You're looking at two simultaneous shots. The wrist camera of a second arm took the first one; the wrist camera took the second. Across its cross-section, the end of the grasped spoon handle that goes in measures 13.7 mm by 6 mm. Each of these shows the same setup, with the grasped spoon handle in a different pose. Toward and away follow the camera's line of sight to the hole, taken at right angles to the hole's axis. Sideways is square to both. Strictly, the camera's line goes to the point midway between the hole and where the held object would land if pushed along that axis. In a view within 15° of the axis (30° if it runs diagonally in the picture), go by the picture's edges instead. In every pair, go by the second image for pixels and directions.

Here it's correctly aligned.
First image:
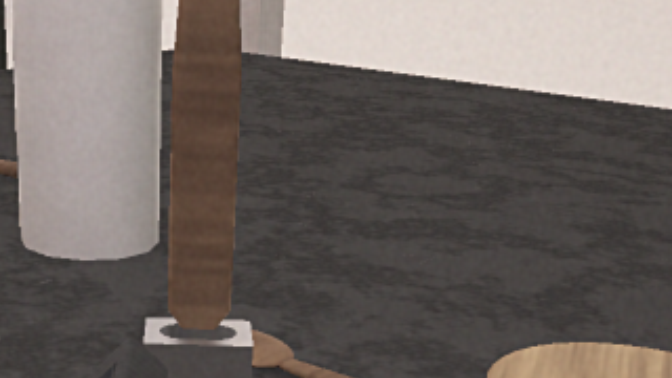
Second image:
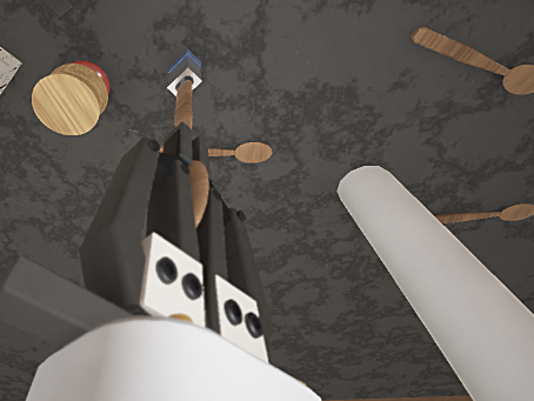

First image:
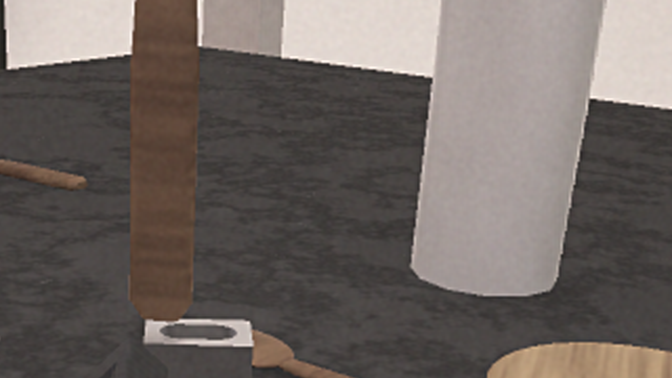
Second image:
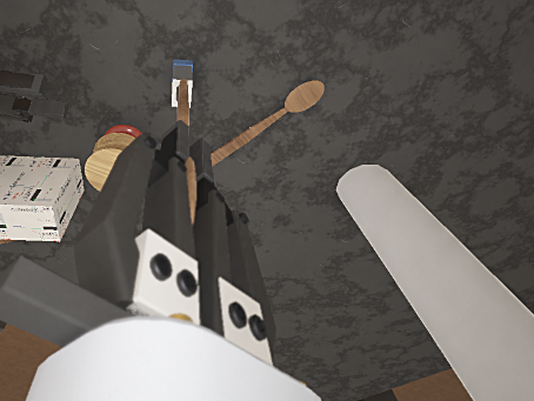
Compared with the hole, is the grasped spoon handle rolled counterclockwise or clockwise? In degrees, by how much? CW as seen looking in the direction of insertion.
9° clockwise

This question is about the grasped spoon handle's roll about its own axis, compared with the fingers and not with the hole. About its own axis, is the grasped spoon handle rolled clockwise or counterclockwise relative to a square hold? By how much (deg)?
32° counterclockwise

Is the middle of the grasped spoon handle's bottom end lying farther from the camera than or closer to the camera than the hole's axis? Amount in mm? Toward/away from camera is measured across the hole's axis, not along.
8.3 mm closer

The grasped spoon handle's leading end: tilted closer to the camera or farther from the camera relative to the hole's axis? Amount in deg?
0°
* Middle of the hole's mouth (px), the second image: (181, 93)

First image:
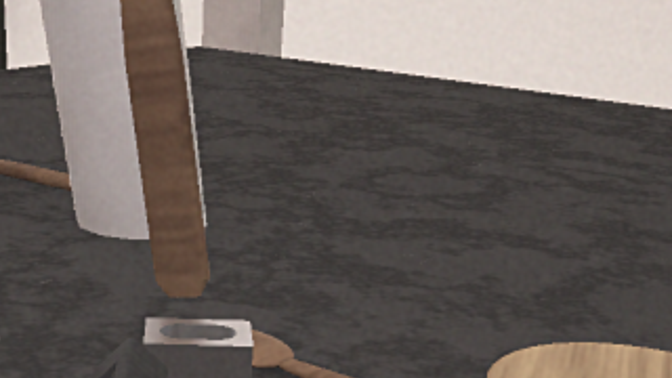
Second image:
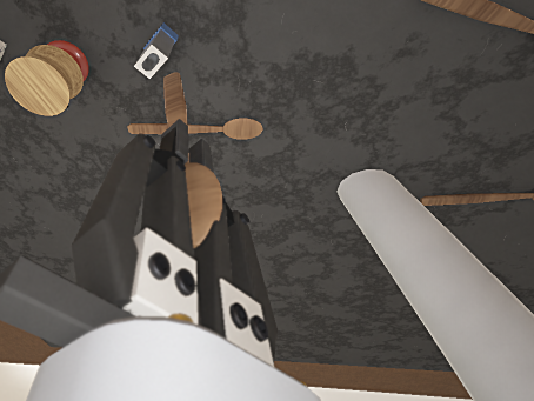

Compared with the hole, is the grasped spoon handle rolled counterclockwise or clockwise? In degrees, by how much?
27° clockwise

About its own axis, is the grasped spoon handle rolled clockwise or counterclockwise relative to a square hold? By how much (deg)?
23° clockwise

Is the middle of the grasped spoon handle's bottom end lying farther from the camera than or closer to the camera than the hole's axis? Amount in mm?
2.4 mm farther

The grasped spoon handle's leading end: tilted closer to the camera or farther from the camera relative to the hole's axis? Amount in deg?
7° farther
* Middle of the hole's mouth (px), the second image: (150, 62)

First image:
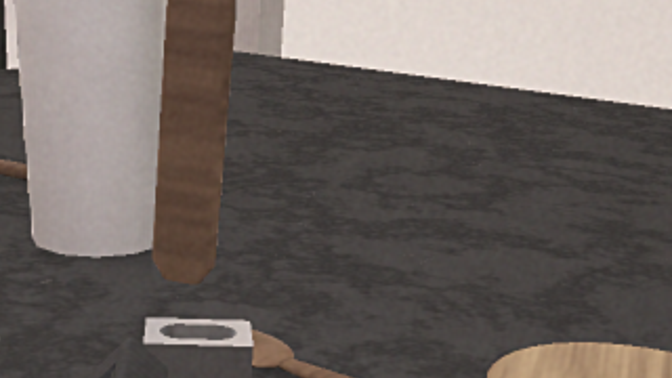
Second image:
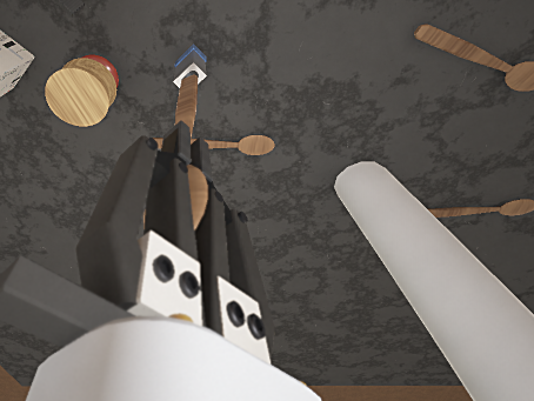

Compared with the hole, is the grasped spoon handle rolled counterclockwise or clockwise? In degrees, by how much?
20° clockwise

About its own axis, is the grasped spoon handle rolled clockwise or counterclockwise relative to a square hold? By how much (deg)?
20° clockwise

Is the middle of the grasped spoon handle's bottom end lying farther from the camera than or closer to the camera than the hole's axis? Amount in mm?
5.2 mm closer

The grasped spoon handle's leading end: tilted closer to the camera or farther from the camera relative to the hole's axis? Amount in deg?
2° closer
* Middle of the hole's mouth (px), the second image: (189, 78)
